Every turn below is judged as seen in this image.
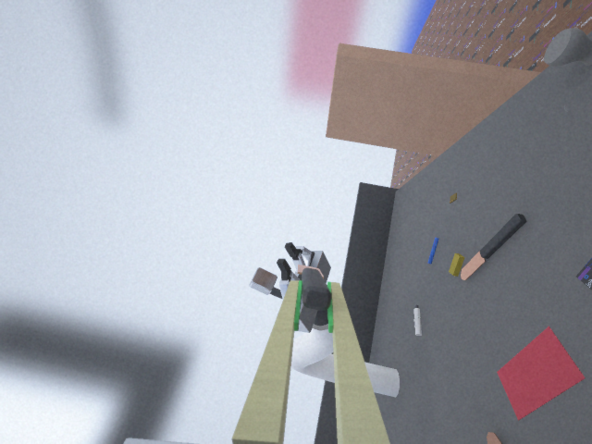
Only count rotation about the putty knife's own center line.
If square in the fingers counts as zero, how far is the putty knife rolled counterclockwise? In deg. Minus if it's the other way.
-9.4
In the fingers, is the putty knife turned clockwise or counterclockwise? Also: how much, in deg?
Clockwise, 9.4°
